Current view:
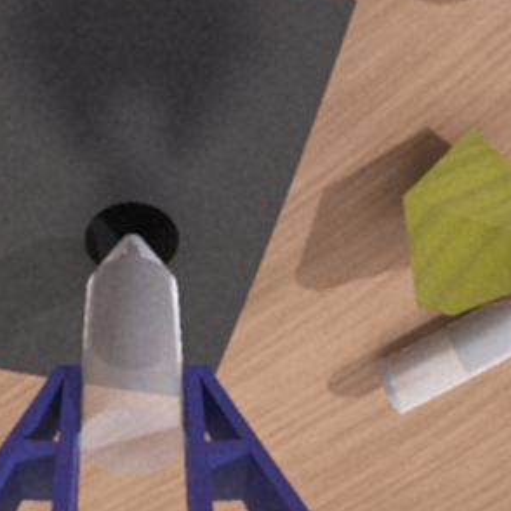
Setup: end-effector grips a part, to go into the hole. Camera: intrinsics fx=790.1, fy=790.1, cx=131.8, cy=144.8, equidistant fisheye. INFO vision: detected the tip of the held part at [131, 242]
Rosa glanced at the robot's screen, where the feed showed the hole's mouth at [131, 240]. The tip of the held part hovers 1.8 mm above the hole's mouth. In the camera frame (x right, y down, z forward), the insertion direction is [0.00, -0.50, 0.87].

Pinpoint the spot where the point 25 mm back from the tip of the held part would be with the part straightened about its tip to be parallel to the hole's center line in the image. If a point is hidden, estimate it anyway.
[131, 322]
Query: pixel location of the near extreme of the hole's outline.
[131, 201]
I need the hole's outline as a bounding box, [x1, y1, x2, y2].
[84, 202, 178, 277]
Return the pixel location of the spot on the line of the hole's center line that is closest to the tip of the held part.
[131, 246]
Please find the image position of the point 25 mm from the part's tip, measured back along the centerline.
[132, 322]
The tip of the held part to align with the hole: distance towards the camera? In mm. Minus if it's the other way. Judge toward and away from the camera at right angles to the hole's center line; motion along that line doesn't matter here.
-0.9
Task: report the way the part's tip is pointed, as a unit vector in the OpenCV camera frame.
[0.00, -0.50, 0.87]
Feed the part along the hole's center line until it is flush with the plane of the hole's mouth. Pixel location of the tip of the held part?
[131, 237]
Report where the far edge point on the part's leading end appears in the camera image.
[131, 250]
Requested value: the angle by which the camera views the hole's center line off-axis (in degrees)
37
